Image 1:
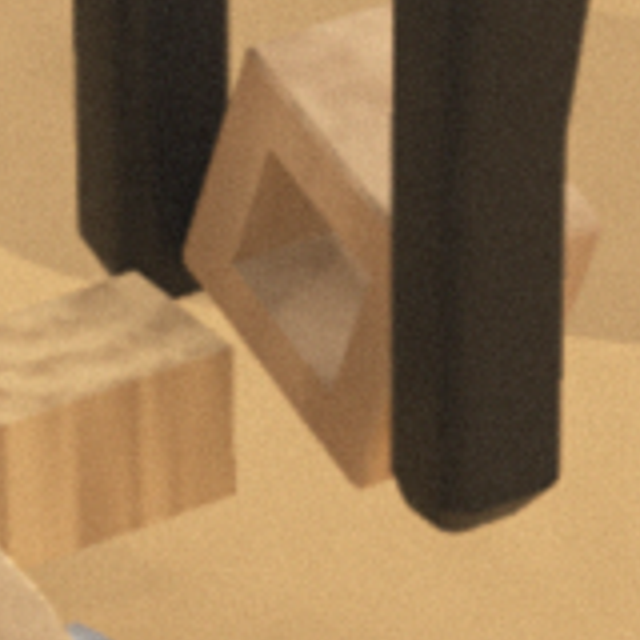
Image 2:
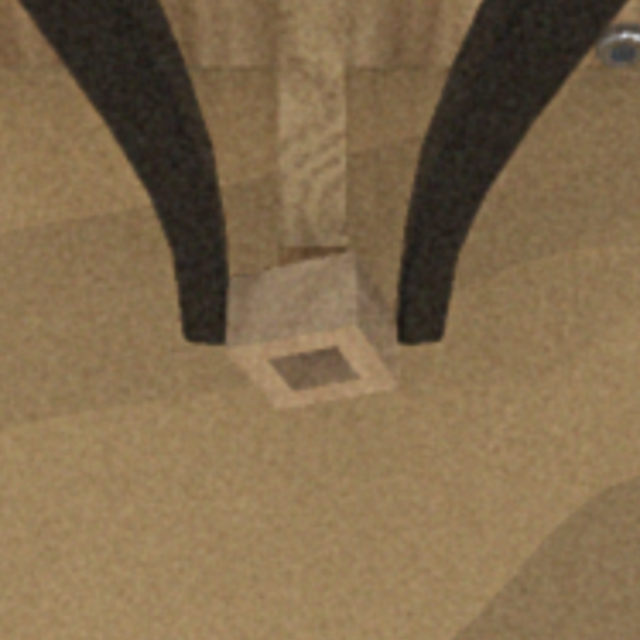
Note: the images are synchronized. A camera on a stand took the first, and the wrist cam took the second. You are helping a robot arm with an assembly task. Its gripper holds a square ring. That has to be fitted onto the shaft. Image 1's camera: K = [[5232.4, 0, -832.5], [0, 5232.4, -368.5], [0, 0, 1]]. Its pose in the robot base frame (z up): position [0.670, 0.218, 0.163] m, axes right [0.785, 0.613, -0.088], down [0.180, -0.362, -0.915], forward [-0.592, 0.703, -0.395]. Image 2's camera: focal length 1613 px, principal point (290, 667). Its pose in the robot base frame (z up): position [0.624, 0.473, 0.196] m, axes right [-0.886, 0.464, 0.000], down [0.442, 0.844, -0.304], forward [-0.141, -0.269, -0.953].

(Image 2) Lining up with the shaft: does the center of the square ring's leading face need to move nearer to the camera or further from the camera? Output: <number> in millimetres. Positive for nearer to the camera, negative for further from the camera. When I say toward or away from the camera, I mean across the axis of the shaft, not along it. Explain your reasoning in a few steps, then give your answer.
Image 2: leading end at (313, 296), shaft at (312, 265)
Image 1: leading end at (299, 270), shaft at (184, 382)
Let g be the gap along the axis, d the offset away from image 2's camera, and s the offset to the right in image 2
s ≈ 0.2 mm
In image 2 it looks 3.3 mm out along the axis: 0.85 g + 0.53 d = 3.3
In image 1 it looks 6.2 mm out along the axis: 0.88 g - 0.29 d - 0.38 s = 6.2
Solving: g = 6.0 mm, d = -3.4 mm
=> -3.4
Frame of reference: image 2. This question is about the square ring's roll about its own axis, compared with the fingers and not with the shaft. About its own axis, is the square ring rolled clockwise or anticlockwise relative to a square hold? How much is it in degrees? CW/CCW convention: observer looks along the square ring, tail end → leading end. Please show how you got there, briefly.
Across its leading end, its midline runs from (251, 309) to (377, 283)
Square in the fingers, that would run from (246, 296) to (381, 296)
So it's rolled about 22° anticlockwise
=> 22° anticlockwise
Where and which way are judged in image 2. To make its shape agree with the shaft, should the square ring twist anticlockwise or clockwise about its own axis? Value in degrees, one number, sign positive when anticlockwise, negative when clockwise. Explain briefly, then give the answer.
Across its leading end, its midline runs from (251, 309) to (377, 283)
Matched to the shaft, that would run from (246, 296) to (381, 296)
So it's rolled about 22° anticlockwise
=> -22
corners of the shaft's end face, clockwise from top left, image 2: (278, 246), (346, 246), (344, 282), (278, 282)
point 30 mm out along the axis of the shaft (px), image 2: (313, 518)
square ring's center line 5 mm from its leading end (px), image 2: (314, 338)
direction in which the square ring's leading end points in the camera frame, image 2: [0.00, -0.95, 0.30]
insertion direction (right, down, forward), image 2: [0.00, -0.95, 0.30]
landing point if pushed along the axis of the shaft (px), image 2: (313, 247)
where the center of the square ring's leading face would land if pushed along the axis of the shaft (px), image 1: (181, 310)
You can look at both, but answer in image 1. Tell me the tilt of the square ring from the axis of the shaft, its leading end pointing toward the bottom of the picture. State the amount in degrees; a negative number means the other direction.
0
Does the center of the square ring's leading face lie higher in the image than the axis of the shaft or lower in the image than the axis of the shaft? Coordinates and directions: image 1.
higher
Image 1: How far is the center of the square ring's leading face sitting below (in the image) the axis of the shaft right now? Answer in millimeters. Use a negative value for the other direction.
-2.9
